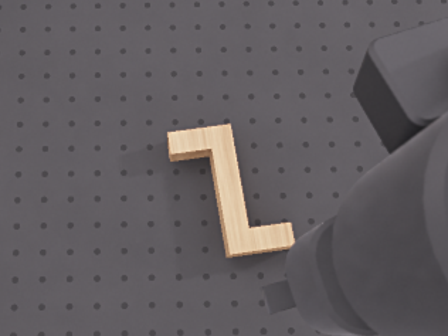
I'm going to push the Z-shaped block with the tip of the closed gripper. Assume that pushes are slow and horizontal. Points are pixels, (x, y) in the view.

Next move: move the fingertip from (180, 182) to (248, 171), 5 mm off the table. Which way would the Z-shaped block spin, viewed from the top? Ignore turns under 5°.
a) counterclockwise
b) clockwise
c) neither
b
